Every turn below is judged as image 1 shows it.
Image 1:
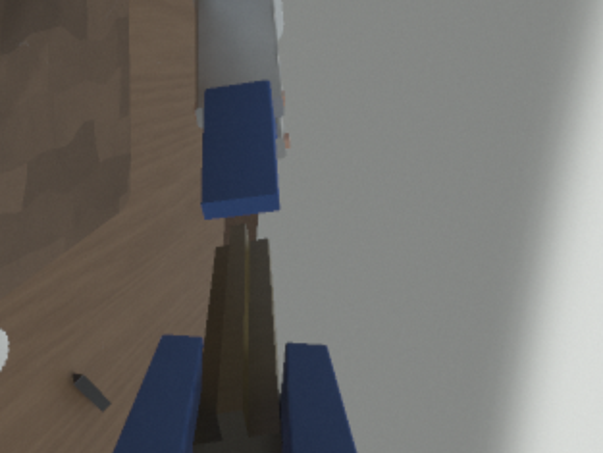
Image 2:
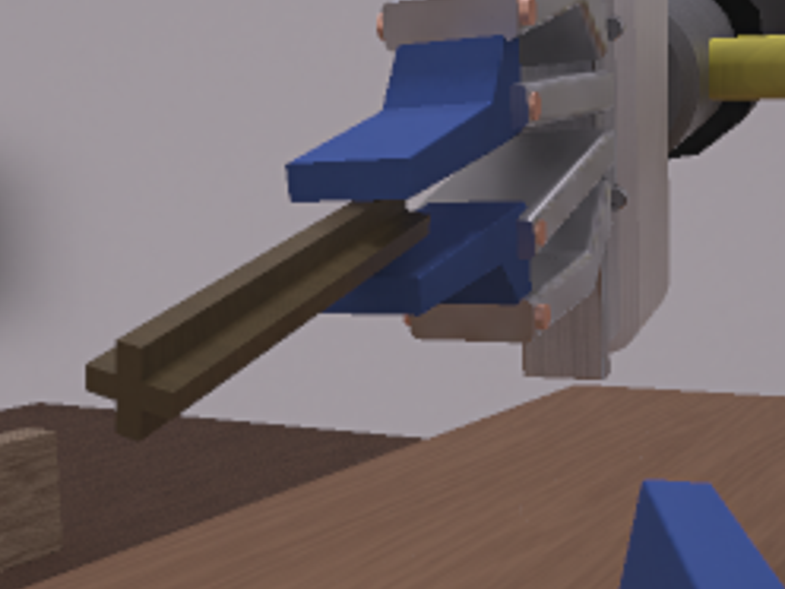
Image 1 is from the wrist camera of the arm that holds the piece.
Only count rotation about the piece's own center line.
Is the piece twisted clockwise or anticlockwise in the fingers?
anticlockwise
